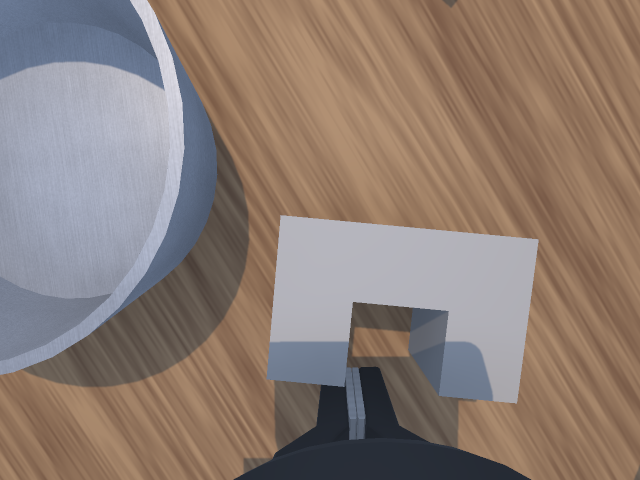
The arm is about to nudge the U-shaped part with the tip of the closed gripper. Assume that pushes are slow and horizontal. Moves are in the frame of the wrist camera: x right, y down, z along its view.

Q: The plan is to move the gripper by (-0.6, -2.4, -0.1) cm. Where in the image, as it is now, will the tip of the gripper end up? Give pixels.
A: (334, 315)

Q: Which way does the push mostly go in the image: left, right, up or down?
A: up

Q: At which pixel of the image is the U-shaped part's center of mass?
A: (389, 288)

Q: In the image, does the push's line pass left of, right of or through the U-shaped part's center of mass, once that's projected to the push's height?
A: Left of it

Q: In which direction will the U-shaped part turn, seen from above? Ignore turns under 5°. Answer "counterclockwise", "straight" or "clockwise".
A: clockwise

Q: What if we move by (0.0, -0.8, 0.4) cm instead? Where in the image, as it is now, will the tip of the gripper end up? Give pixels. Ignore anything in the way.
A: (350, 355)

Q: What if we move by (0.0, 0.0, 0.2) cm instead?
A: (350, 376)
